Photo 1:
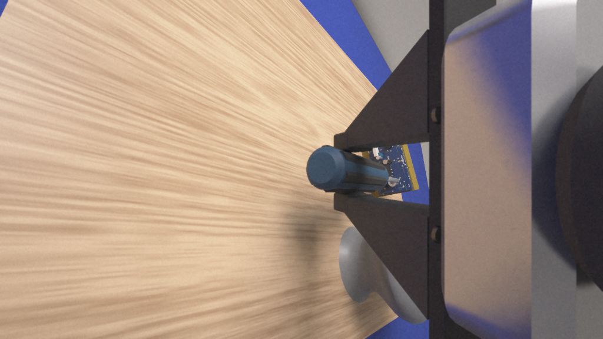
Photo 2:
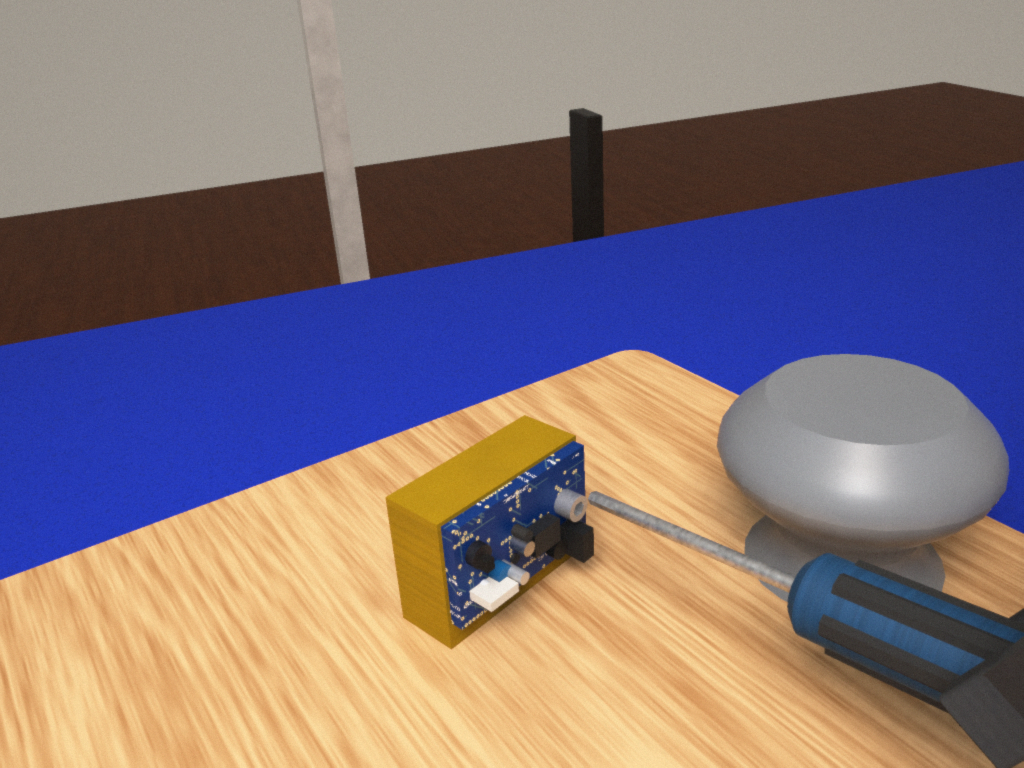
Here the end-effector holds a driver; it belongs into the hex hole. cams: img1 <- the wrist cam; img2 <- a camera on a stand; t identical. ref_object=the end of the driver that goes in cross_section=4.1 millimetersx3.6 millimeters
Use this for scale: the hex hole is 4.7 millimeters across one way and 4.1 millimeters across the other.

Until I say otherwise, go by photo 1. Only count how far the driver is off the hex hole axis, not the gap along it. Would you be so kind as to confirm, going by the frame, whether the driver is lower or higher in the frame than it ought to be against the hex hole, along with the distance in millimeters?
Higher, 1.0 mm
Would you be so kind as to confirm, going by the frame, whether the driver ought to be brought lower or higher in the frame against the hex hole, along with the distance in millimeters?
Lower, 1.0 mm
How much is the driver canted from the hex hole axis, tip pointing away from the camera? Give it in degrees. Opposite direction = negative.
3
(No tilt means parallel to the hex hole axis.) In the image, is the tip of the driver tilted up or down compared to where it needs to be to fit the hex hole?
down
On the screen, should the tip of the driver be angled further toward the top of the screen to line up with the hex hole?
Yes
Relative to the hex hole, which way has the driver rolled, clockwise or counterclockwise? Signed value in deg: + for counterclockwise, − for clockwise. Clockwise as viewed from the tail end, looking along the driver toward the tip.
-14
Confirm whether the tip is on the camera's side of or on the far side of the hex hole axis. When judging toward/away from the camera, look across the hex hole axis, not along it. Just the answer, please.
Camera's side
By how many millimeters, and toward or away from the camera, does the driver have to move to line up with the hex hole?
6.4 mm away from the camera.
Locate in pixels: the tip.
(397, 180)
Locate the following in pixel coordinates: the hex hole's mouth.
(392, 182)
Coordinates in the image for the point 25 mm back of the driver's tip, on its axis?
(390, 179)
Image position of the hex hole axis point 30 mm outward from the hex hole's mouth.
(381, 183)
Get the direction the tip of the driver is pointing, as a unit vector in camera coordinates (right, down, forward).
[0.56, 0.08, 0.82]
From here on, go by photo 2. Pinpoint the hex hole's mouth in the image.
(578, 508)
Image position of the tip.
(592, 497)
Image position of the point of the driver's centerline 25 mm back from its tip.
(662, 528)
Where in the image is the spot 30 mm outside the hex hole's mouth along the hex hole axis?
(665, 549)
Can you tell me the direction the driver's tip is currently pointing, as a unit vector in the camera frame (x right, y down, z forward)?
[-0.68, -0.24, 0.69]
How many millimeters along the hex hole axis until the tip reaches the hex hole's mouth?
5.3 mm
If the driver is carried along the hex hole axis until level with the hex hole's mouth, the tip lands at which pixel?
(577, 490)
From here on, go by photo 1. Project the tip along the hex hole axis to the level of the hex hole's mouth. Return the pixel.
(399, 180)
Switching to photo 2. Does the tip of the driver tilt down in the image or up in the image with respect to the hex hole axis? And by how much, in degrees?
0°
